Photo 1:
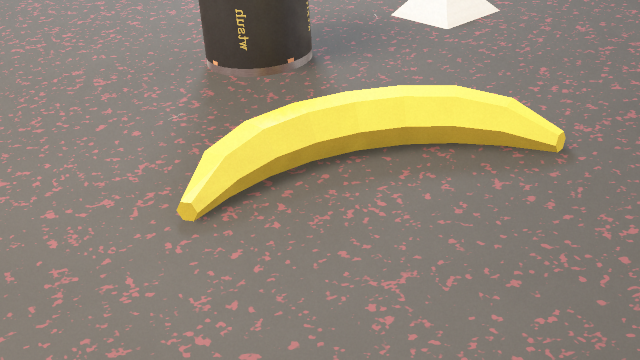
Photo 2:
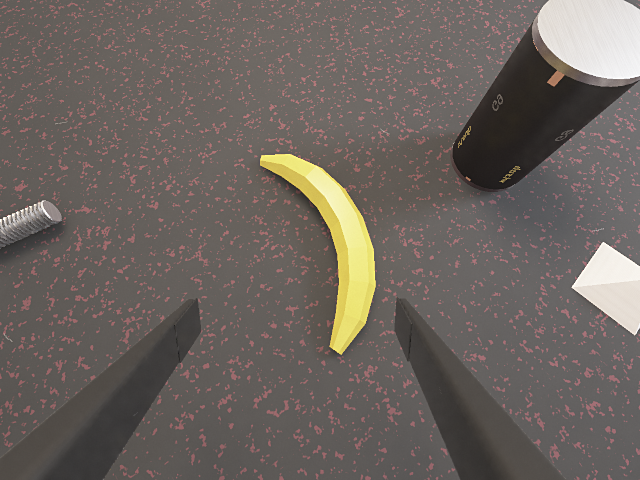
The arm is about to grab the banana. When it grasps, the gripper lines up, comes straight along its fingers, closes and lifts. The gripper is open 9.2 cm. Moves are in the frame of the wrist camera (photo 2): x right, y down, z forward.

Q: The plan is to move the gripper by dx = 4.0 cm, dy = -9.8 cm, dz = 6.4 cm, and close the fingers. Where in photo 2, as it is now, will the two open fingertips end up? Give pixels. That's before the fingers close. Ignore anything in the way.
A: (295, 146) and (431, 145)

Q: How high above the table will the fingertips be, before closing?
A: 6.7 cm

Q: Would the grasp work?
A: No

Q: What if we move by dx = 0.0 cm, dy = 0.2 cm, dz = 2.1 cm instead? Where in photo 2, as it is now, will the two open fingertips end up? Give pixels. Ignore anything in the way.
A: (214, 309) and (386, 309)

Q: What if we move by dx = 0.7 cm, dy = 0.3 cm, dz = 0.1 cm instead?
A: (216, 319) and (410, 318)

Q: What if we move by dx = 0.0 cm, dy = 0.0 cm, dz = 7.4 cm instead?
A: (239, 289) and (370, 289)

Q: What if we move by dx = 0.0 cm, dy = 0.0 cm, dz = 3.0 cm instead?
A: (220, 301) and (382, 300)
